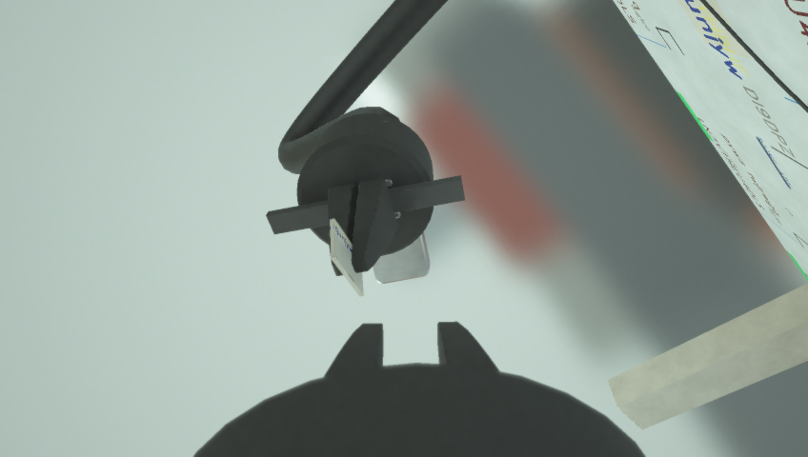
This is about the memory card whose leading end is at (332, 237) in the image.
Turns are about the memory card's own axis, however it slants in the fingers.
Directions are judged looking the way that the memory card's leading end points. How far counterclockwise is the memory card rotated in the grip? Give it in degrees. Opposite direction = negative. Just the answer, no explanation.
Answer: -6

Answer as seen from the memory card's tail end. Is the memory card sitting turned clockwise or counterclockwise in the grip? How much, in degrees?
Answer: Clockwise, 6°

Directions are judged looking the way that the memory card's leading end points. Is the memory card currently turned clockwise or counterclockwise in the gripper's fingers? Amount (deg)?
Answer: Clockwise, 6°

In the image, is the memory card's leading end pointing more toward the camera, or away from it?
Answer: Toward

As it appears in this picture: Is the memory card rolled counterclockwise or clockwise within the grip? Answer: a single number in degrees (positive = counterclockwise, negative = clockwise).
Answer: 6
